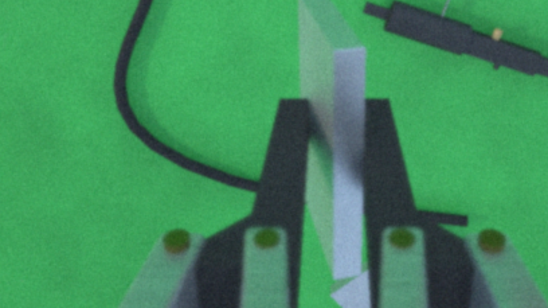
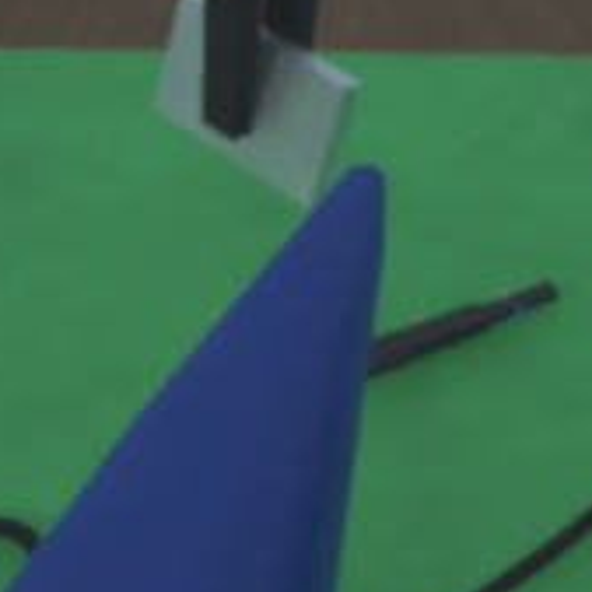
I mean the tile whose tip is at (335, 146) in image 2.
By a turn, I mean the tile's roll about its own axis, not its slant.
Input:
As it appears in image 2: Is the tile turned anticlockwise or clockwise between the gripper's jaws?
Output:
Clockwise
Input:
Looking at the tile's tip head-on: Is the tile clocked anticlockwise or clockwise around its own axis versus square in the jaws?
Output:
Clockwise
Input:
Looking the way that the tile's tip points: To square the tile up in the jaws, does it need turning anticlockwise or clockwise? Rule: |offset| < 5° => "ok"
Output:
Clockwise
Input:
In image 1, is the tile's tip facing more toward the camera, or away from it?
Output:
Away
